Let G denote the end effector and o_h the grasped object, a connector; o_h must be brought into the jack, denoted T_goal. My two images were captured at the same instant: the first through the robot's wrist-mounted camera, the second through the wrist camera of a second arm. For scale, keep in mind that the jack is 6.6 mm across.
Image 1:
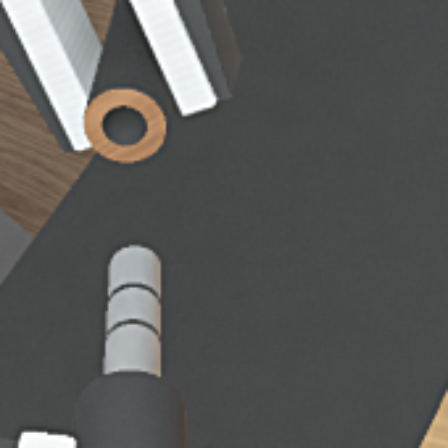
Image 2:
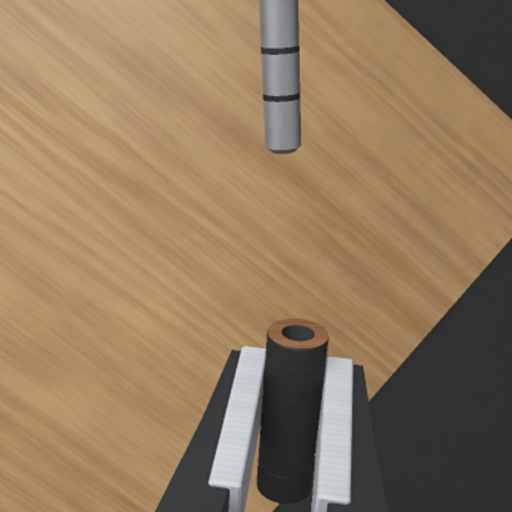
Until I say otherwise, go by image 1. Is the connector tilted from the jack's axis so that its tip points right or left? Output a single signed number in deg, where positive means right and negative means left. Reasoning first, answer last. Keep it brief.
Tip at [135, 263]
30 mm back along its center line: [130, 414]
If it were straight, that would be at [104, 420]
The difference has a component of 24.4 px right
At about 9.18 px/mm, that's 24.4 / 9.18 = 2.7 mm
Its back end leans asin(2.7 / 30) = 5° that way, so its tip points left
Answer: -5

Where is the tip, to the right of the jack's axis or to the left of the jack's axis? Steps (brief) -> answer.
Tip at [135, 263], jack at [124, 125]
Gap along the axis ≈ 35.2 mm
Pushed straight in, it lands at [164, 121]
Its miss has a component of 37.6 px right
Scale that way ≈ 7.04 px/mm
Offset = 37.6 / 7.04 = 5.3 mm
Answer: right

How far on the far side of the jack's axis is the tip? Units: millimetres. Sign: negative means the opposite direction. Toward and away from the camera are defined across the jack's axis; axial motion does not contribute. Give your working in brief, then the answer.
Image 1: tip at [135, 263], jack at [124, 125]
Image 2: tip at [283, 150], jack at [298, 333]
Let g be the gap along the axis, d the offset away from image 1's camera, and s the offset to the right in image 1
s ≈ 5.3 mm
In image 1 it looks 16.2 mm out along the axis: 0.51 g + 0.86 d - 0.02 s = 16.2
In image 2 it looks 31.5 mm out along the axis: 0.87 g + 0.39 d + 0.29 s = 31.5
Solving: g = 35.3 mm, d = -2.0 mm
Answer: -2.0

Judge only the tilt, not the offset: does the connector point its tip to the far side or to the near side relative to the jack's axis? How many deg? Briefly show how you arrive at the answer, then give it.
If it were straight, the connector would be seen about 36° from end-on
It's seen about 33° from end-on
Its back end leans 36 - 33 = 3° to the near side, so its tip points to the far side
Answer: 3 degrees to the far side
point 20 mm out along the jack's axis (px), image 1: [106, 202]
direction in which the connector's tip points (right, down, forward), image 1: [0.06, -0.59, 0.81]
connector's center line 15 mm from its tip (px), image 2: [280, 61]
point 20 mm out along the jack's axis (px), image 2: [307, 237]
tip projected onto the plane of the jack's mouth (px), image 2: [270, 326]
